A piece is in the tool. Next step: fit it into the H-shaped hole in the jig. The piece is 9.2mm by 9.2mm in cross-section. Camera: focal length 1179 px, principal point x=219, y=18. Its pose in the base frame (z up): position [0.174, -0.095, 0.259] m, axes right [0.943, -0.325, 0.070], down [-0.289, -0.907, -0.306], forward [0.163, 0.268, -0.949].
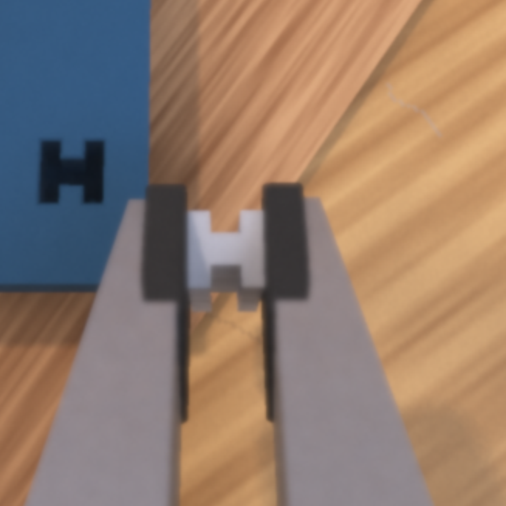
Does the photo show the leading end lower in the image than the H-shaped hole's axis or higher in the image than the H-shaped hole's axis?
Lower
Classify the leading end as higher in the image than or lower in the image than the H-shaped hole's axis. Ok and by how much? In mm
Lower, 15.7 mm
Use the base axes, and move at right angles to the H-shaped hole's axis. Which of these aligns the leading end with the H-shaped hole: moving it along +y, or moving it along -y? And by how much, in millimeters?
+y, 22.2 mm
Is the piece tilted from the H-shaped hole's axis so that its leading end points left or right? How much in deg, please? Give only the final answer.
Right, 4°
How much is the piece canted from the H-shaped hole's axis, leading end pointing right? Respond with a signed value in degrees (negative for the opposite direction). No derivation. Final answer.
4
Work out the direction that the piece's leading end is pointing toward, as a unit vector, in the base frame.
[0.05, -0.05, -1.00]
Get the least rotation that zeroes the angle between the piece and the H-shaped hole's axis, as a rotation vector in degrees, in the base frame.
[3, 3, 0]
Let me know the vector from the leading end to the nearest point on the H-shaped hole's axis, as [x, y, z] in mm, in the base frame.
[-16.2, 22.2, 0.0]
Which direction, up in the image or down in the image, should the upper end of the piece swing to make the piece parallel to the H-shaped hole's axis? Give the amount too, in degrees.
Down, 2°
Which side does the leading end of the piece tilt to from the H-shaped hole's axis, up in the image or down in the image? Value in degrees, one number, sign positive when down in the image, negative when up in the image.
2
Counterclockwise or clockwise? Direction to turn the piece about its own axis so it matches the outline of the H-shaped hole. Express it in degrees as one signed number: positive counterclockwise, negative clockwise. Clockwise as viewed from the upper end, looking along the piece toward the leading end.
0
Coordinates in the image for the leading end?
x=223, y=279
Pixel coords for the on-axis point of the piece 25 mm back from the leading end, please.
x=225, y=253
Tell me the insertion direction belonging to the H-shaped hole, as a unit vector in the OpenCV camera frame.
[-0.07, 0.31, 0.95]
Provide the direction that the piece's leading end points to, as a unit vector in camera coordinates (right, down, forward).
[-0.01, 0.34, 0.94]
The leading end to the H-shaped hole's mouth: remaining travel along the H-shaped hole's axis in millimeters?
Can't tell exactly when looking along the axis: probably 0 to 10 mm. A look from the side would help.
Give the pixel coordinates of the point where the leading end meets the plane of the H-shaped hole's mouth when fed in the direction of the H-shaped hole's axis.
x=222, y=280
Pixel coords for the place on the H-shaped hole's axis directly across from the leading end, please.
x=71, y=169
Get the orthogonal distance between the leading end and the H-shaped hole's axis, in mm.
27.5 mm
